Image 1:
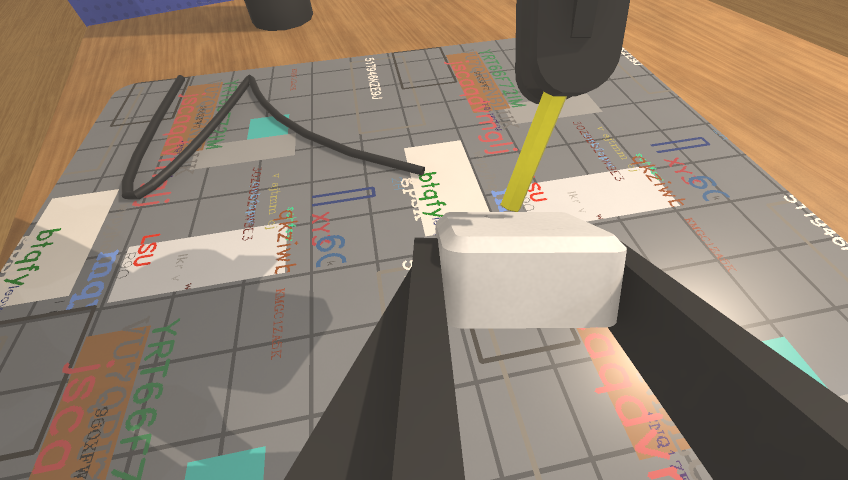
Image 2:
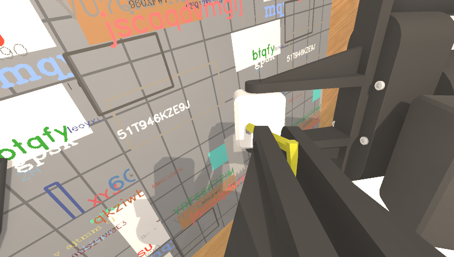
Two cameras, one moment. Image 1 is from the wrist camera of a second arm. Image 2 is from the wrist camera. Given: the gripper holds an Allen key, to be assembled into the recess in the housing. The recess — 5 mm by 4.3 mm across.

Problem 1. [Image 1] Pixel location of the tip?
[510, 207]

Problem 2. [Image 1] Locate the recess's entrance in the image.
[495, 216]

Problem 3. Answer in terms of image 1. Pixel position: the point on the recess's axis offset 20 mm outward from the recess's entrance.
[500, 120]

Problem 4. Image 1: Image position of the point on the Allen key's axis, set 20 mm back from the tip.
[546, 115]

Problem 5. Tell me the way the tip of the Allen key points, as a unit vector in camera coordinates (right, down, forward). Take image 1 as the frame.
[-0.24, 0.86, 0.46]

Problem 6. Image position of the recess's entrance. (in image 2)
[249, 130]

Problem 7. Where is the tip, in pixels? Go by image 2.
[249, 126]

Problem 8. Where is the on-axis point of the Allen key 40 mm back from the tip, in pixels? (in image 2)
[290, 146]

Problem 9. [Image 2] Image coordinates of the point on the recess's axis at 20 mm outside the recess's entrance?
[254, 149]

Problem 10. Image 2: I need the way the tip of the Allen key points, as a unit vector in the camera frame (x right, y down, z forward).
[-0.23, -0.15, 0.96]

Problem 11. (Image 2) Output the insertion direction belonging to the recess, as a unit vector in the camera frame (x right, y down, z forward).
[0.01, -0.40, 0.92]

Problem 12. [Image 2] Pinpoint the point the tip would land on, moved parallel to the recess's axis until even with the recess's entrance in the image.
[249, 125]

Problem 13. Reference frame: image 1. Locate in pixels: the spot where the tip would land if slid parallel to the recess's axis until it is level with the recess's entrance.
[509, 216]

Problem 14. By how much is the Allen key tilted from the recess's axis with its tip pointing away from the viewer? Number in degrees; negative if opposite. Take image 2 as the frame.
11

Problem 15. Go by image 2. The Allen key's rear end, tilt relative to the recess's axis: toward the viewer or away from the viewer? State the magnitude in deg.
Toward, 11°

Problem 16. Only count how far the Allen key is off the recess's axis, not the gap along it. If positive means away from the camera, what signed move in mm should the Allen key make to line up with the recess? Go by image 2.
+3.2 mm

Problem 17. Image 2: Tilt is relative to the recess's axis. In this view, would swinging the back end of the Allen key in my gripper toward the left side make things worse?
No

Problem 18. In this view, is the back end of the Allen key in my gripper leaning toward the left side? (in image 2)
No
